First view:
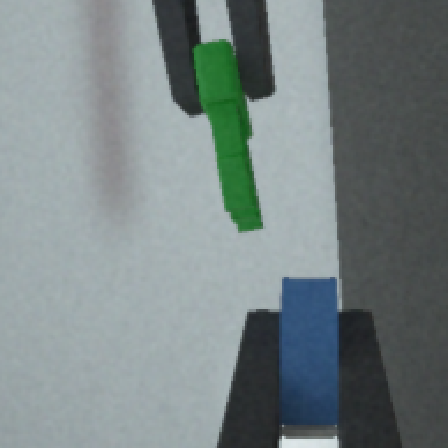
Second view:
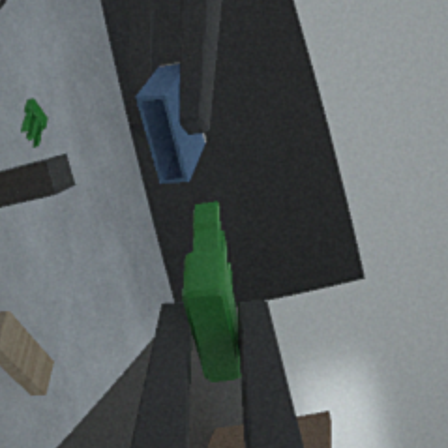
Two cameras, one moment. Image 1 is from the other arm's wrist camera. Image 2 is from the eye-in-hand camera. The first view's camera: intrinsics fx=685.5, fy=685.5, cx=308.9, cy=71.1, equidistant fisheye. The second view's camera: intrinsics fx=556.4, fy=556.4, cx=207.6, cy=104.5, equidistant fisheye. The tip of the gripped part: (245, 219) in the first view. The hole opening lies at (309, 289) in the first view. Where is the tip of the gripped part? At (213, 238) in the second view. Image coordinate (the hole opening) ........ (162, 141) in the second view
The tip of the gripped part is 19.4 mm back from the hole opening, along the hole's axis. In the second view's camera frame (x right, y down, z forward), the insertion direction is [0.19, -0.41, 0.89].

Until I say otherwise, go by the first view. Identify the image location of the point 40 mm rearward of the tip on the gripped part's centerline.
(220, 68)

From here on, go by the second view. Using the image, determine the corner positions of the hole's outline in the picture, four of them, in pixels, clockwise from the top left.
(140, 101), (162, 98), (183, 178), (162, 180)

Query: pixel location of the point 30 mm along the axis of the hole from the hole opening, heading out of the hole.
(131, 196)

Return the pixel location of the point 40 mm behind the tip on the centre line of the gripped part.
(214, 341)

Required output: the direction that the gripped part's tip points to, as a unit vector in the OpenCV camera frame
[0.00, -0.38, 0.93]

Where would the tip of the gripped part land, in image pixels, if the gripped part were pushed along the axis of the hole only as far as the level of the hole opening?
(224, 200)

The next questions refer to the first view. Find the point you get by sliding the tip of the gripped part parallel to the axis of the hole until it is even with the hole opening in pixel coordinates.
(243, 302)

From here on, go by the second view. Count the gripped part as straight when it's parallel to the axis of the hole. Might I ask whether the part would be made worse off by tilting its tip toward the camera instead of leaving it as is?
No

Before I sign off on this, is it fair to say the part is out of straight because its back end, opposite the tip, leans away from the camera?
No

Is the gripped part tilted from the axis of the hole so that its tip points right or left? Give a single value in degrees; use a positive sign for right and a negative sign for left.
-10

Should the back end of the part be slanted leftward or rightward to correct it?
It should be slanted leftward.

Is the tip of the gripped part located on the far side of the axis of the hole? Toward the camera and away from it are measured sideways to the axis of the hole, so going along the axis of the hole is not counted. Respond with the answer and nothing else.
Yes

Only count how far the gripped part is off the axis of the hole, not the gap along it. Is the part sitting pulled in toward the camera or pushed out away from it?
Pushed out away from the camera, 11 mm.

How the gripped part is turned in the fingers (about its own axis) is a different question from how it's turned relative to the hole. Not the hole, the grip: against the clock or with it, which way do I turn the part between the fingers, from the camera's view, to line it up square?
with

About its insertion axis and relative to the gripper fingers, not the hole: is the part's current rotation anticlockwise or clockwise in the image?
anticlockwise
